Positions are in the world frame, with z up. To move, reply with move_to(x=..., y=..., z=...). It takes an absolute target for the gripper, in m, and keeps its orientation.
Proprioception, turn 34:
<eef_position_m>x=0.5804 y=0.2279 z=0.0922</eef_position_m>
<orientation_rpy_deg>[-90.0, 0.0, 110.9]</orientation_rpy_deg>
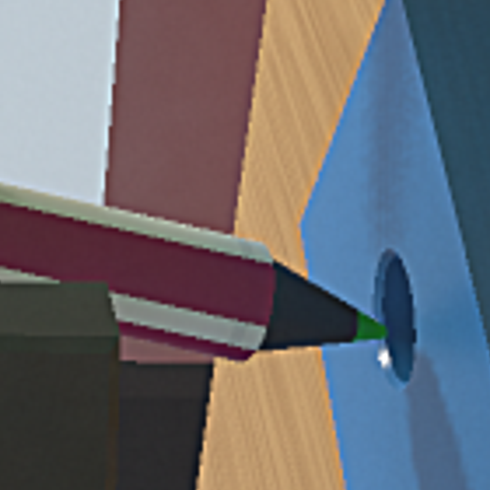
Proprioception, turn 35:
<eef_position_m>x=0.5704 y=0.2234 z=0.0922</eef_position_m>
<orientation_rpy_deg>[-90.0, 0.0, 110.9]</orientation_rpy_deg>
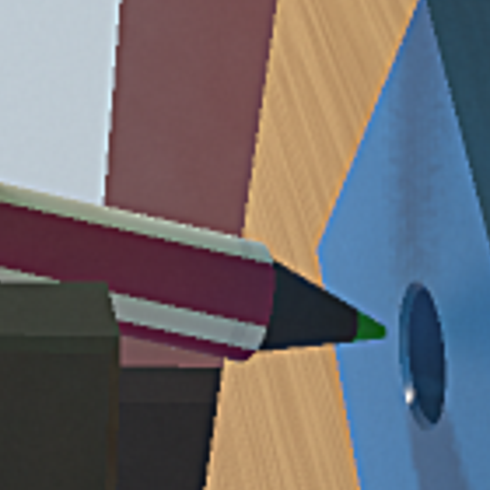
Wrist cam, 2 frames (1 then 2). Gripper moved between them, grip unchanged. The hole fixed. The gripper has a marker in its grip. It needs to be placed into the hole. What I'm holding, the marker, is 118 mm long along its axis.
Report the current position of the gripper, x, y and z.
x=0.5704 y=0.2234 z=0.0922
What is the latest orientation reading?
[-90.0, 0.0, 110.9]
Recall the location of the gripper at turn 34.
x=0.5804 y=0.2279 z=0.0922
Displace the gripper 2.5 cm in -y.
move_to(x=0.5704, y=0.1984, z=0.0922)
